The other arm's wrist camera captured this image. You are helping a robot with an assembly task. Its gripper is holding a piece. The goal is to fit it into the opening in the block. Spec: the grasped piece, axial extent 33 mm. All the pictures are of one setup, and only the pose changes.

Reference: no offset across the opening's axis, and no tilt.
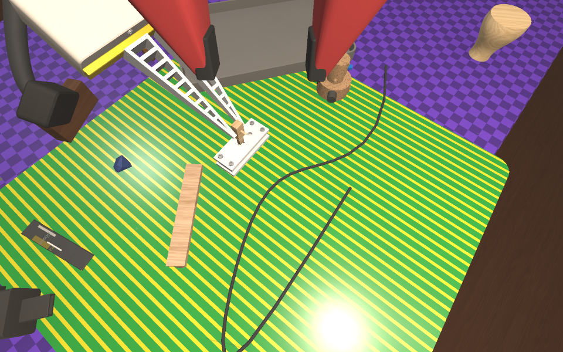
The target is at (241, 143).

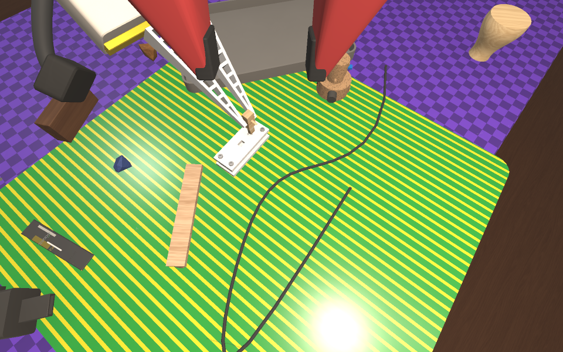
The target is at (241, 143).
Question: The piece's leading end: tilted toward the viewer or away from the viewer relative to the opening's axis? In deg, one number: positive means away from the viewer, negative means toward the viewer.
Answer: 2

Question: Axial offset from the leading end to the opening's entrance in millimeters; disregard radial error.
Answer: 5.8 mm

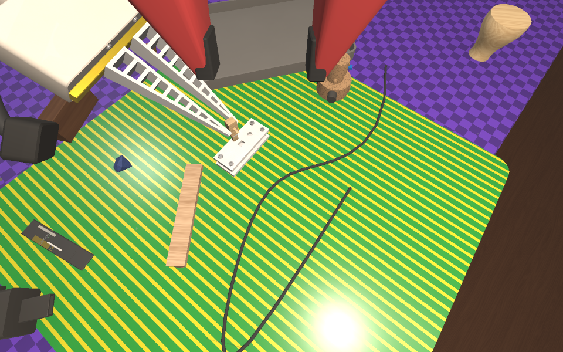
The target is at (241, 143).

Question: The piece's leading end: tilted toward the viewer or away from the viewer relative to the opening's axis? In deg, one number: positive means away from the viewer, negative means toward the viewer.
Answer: 0

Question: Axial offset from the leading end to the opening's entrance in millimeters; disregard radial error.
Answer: 1.4 mm

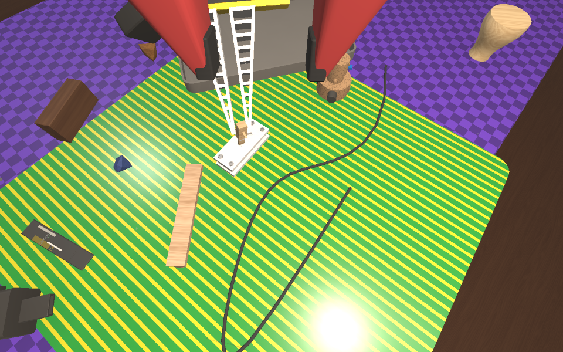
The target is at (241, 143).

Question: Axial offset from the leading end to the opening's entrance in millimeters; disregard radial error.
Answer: 0.6 mm

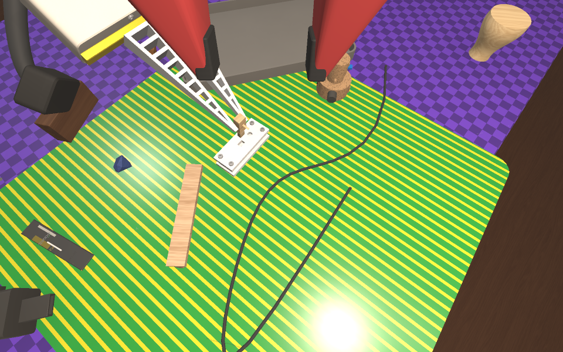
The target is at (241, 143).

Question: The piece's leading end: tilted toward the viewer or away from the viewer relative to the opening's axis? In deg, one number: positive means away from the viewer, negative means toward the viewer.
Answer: 5

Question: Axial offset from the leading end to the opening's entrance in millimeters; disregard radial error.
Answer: 11.9 mm

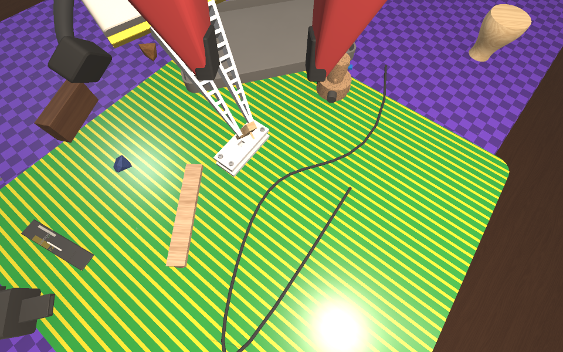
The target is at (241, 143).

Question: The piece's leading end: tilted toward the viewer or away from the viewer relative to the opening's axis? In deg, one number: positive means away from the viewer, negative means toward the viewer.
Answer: 18

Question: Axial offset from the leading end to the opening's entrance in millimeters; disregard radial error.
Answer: 9.9 mm

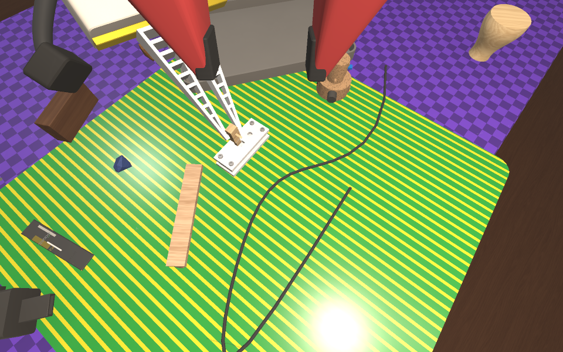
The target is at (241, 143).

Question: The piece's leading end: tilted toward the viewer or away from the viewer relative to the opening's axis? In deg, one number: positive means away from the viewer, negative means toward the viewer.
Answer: 5

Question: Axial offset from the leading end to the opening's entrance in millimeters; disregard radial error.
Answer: 5.9 mm

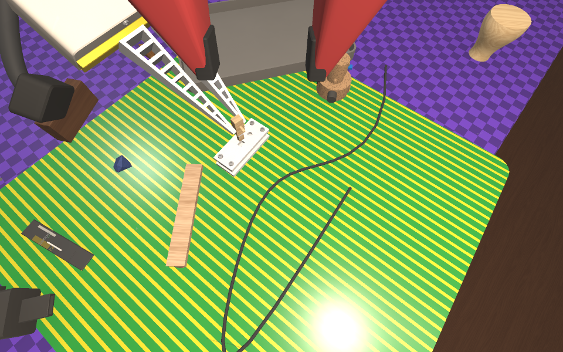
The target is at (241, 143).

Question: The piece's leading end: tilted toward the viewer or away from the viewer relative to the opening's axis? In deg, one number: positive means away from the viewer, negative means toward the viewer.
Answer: -2

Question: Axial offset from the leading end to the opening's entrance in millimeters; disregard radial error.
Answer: 10.3 mm
